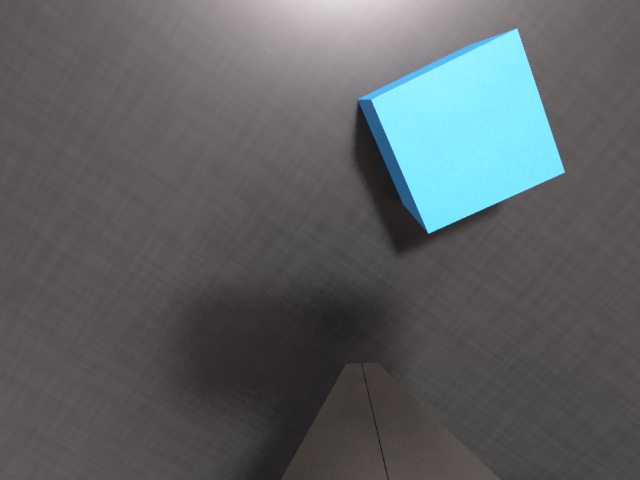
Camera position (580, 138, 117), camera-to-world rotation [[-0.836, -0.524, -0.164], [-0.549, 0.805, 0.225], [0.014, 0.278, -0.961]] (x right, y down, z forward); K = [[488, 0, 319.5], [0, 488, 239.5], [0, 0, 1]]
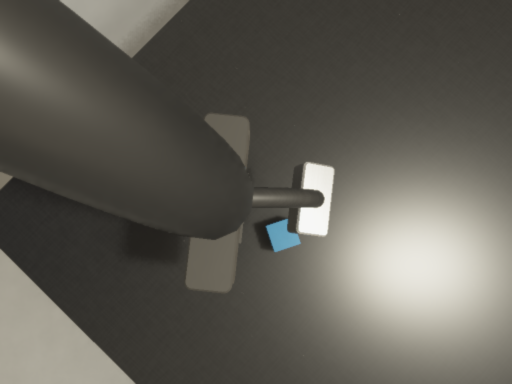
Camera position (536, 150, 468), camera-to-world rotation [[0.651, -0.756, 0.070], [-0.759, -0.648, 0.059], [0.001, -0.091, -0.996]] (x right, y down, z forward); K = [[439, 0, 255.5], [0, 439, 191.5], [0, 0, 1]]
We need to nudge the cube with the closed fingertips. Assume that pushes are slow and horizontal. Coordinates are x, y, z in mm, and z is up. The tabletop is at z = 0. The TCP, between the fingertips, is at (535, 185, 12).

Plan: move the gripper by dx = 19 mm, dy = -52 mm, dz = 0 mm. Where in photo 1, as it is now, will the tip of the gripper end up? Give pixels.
(425, 147)

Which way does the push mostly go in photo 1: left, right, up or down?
up

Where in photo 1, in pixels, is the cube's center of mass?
(449, 131)

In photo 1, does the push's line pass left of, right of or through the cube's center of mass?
Left of it

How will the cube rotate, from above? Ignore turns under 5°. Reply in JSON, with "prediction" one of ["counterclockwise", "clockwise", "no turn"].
{"prediction": "clockwise"}
